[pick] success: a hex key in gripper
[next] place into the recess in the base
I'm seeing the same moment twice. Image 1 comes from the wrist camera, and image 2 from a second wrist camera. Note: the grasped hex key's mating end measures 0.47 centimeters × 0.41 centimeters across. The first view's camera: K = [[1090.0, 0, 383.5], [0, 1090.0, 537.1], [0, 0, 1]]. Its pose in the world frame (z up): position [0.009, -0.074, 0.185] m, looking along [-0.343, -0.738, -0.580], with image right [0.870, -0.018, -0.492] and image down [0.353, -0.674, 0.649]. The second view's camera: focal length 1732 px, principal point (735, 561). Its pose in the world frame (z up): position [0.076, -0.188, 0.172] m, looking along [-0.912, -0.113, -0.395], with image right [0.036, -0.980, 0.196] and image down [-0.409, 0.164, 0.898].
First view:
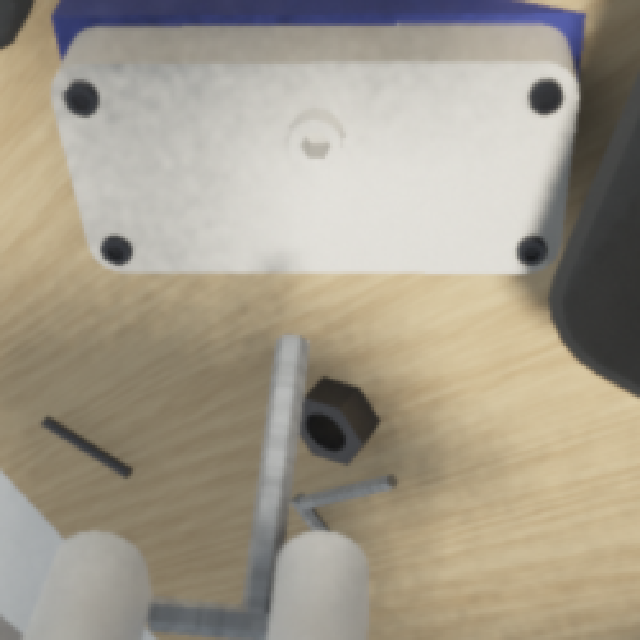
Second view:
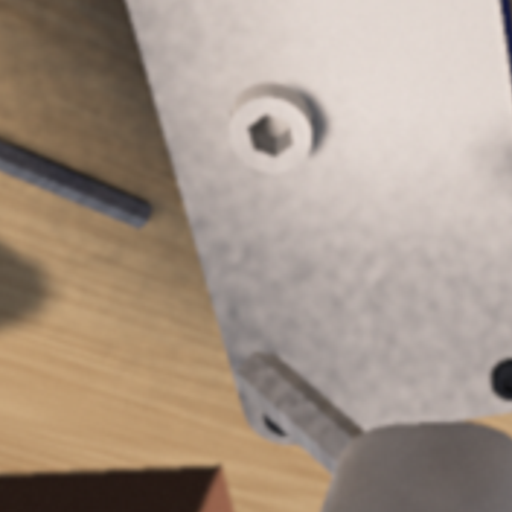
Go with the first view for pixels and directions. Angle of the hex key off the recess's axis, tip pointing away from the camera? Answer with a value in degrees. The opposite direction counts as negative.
-30.4
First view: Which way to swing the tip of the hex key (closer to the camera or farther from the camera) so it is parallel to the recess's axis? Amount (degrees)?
farther, 30.4 degrees
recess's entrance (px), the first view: (315, 146)
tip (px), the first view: (293, 339)
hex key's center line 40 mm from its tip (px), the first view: (256, 627)
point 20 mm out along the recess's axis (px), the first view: (306, 208)
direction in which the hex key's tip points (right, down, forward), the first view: [0.10, -0.97, 0.21]
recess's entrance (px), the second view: (270, 135)
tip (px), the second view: (256, 371)
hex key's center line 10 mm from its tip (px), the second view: (314, 422)
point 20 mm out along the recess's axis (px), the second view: (267, 213)
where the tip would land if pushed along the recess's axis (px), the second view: (267, 128)
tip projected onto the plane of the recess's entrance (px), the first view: (320, 145)
